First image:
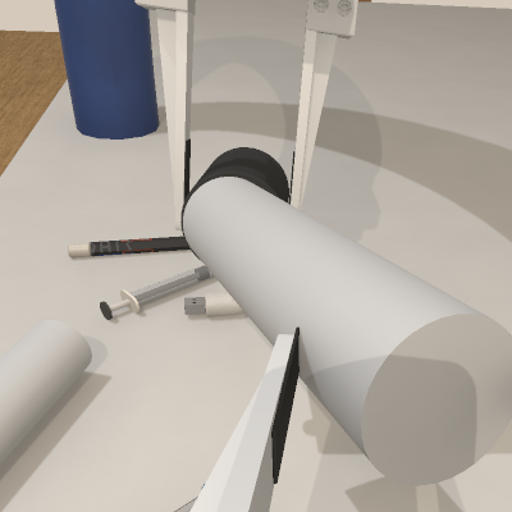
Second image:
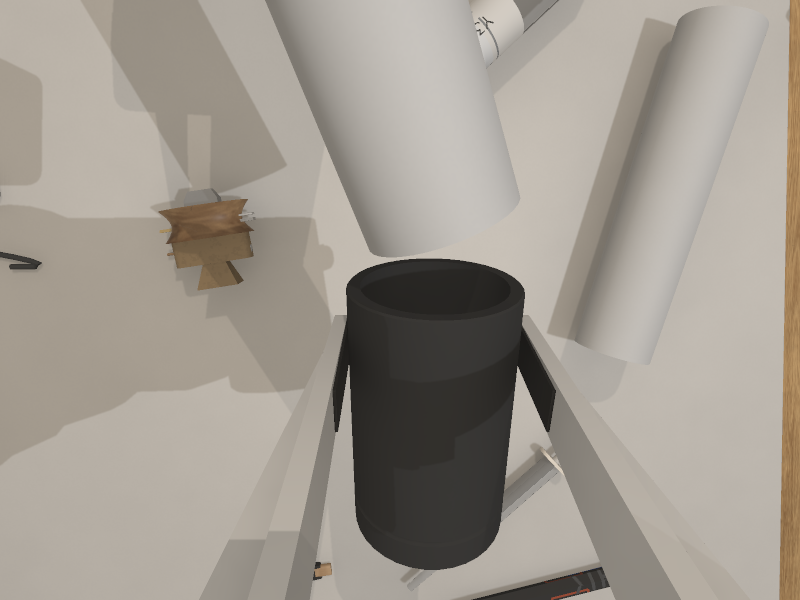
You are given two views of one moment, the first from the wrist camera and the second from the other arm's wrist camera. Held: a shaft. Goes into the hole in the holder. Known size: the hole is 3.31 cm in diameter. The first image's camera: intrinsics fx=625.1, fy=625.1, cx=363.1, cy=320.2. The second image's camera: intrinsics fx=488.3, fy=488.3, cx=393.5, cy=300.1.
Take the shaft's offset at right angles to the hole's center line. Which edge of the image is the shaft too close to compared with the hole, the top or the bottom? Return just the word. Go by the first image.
top
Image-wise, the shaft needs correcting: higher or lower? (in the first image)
Lower
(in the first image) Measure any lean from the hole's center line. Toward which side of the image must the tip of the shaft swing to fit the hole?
Right
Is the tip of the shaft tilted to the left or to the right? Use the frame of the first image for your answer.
The tip is tilted to the left.
